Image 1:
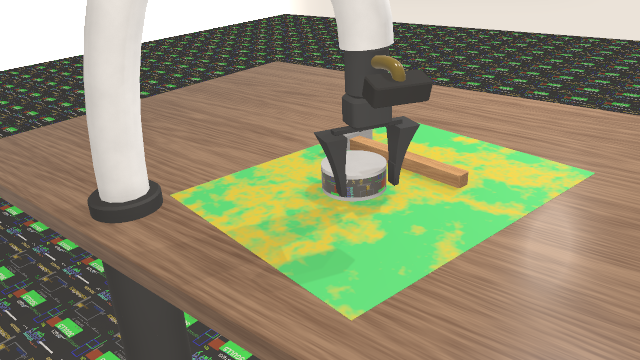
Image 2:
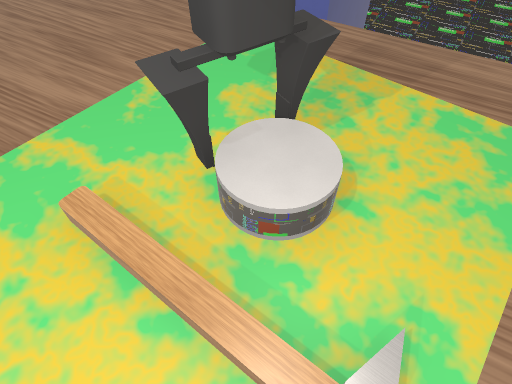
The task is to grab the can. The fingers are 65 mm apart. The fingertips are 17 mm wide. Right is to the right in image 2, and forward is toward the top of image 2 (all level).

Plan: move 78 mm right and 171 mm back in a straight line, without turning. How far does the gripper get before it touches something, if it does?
About 7 mm
